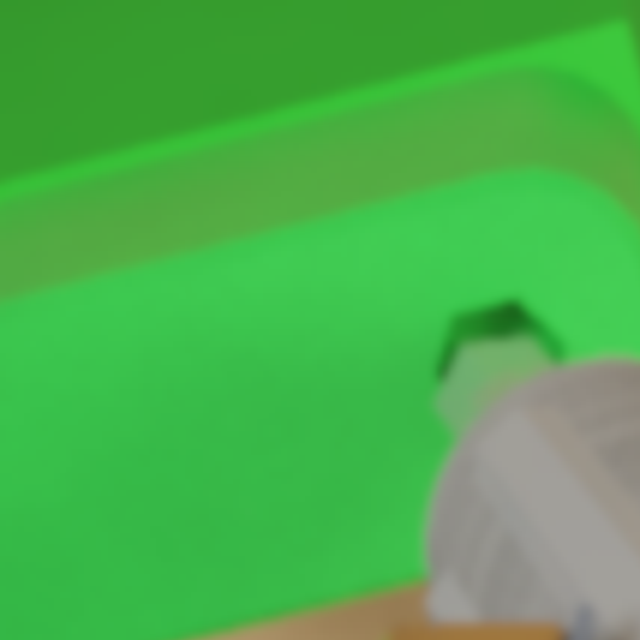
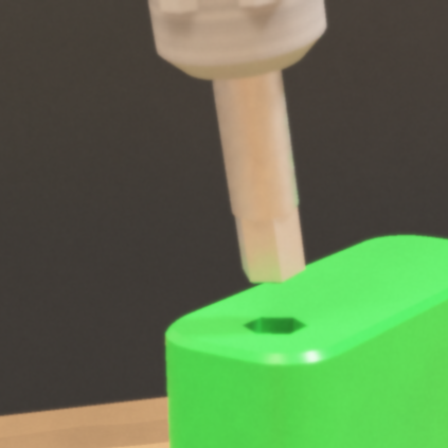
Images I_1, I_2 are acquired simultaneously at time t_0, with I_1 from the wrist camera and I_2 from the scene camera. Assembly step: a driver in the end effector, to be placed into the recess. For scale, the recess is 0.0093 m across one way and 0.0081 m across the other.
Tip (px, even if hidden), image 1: (499, 395)
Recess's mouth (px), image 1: (500, 360)
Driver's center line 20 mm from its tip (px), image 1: (561, 475)
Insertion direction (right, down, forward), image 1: [-0.13, -0.40, 0.91]
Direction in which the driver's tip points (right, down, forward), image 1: [-0.33, -0.33, 0.88]
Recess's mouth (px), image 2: (275, 325)
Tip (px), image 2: (274, 272)
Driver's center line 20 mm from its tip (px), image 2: (255, 137)
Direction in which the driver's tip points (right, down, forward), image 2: [0.15, 0.88, 0.46]
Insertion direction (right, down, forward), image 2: [0.03, 0.96, 0.29]
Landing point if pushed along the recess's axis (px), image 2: (275, 325)
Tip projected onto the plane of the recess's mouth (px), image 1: (501, 360)
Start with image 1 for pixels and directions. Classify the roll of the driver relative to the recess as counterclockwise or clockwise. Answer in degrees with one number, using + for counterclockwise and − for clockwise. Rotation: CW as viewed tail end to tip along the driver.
-13
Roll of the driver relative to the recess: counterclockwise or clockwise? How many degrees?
13° clockwise
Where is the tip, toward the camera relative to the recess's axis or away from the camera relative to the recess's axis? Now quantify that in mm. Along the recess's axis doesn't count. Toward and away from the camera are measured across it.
0.0 mm
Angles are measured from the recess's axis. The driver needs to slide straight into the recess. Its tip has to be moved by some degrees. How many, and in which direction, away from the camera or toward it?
5 degrees, toward the camera.
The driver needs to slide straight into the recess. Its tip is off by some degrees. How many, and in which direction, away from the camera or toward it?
5 degrees, away from the camera.
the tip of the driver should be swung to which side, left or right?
right
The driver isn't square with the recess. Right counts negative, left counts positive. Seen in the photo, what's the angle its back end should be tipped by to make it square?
12°
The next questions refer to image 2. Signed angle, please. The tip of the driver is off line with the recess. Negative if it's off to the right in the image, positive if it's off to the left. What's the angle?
-7°
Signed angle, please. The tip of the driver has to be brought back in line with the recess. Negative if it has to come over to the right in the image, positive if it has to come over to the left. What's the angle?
7°
